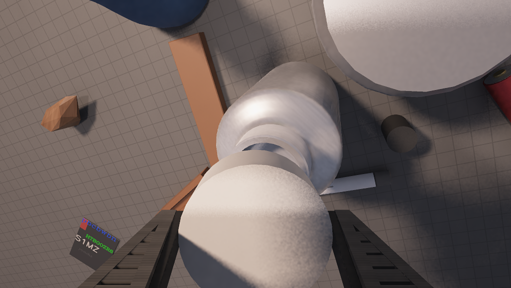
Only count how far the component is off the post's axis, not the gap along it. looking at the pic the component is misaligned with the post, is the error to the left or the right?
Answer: to the right
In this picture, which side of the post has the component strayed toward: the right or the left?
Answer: It has strayed toward the right.
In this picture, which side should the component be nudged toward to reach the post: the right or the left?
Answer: It should be nudged toward the left.
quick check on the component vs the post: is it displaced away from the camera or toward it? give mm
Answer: toward the camera, 4.5 mm
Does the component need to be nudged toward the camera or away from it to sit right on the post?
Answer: Away from it
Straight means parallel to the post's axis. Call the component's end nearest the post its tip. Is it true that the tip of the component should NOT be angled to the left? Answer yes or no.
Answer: yes
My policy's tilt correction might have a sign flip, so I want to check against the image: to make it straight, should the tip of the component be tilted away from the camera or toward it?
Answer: The tip should be tilted toward the camera.
